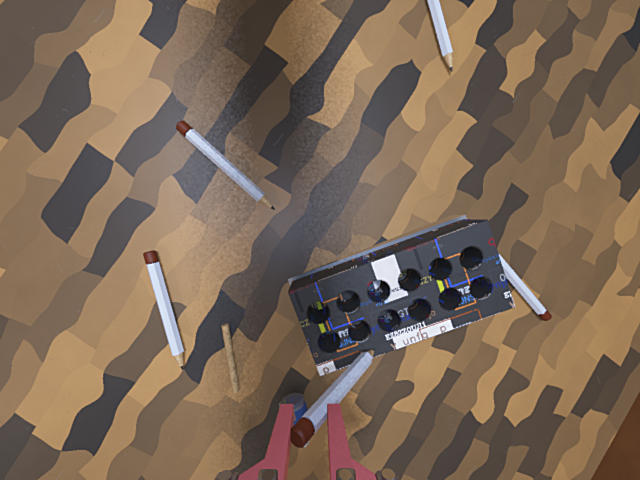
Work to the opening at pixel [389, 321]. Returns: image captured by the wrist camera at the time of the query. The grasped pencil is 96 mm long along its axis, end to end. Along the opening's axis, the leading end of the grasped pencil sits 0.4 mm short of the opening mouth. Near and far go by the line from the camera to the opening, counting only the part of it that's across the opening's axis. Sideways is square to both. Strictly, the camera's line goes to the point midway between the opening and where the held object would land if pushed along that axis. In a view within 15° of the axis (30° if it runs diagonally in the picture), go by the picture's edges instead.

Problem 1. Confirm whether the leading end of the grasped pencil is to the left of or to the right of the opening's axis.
left
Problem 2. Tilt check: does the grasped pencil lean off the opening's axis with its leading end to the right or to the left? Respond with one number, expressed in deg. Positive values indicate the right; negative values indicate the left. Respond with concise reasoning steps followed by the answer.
Leading end at (373, 349)
50 mm back along its center line: (342, 385)
If it were straight, that would be at (391, 391)
The difference has a component of 41.5 px to the left
At about 1.77 px/mm, that's 41.5 / 1.77 = 23.4 mm
Its tail end leans asin(23.4 / 50) = 28° that way, so its leading end points to the right
Final answer: 28
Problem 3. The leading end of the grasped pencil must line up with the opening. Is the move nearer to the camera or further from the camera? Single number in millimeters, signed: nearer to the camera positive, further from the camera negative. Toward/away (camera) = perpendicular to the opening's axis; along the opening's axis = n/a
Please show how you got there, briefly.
Leading end at (373, 349), opening at (389, 321)
Gap along the axis ≈ 0.4 mm
Pushed straight in, it lands at (373, 349)
Its miss has a component of 17.7 px further from the camera
Scale that way ≈ 1.34 px/mm
Offset = 17.7 / 1.34 = 13.2 mm
Final answer: 13.2
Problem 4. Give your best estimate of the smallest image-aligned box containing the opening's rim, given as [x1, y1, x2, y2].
[378, 309, 401, 332]
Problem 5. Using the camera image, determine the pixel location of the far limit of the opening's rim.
(394, 331)
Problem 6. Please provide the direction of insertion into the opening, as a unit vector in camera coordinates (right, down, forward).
[-0.01, -0.09, 1.00]
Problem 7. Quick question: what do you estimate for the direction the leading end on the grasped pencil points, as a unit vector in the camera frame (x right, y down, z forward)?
[0.52, -0.09, 0.85]
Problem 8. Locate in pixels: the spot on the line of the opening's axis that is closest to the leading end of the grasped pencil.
(389, 321)
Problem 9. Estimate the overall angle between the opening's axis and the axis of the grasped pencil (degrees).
32
